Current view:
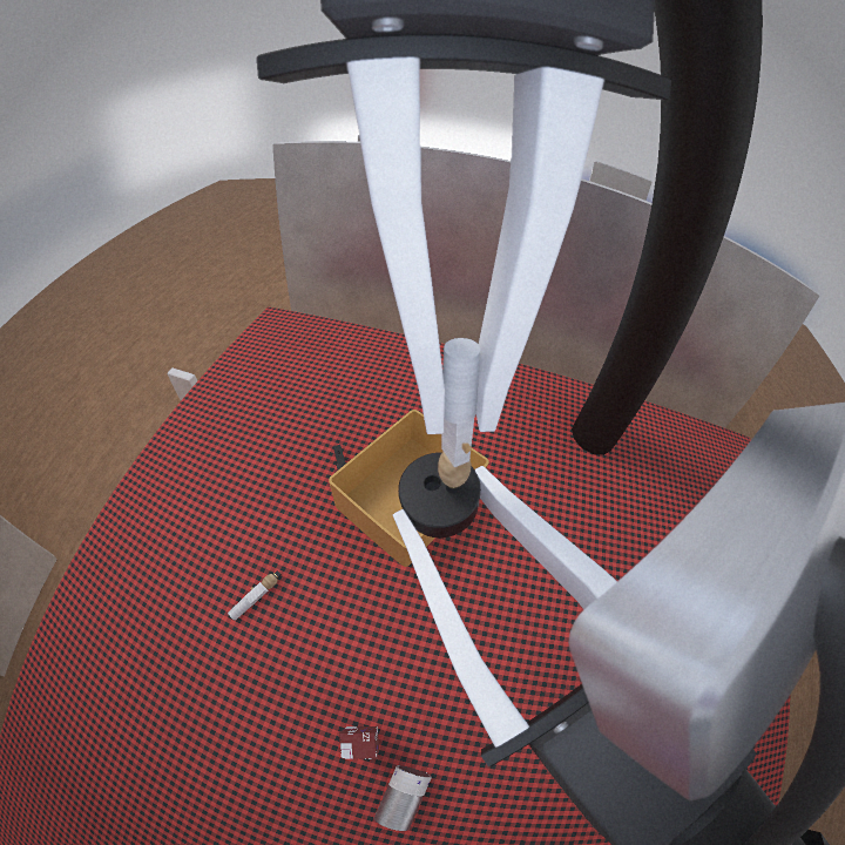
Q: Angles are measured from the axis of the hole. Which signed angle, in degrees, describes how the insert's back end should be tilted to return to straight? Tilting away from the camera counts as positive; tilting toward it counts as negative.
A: -10°
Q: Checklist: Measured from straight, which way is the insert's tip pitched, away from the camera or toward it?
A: The tip is pitched 10° toward the camera.
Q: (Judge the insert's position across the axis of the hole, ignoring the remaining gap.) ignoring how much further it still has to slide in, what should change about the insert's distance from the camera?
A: make it farther
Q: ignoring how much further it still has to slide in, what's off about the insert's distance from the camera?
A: it's too close
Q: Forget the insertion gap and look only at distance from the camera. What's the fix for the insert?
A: Move it away from the camera.
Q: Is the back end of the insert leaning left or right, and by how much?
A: Right, 3°
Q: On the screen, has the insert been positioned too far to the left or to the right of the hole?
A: It has been positioned too far to the right.
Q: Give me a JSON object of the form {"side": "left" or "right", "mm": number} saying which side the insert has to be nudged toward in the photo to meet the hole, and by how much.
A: {"side": "left", "mm": 9.0}
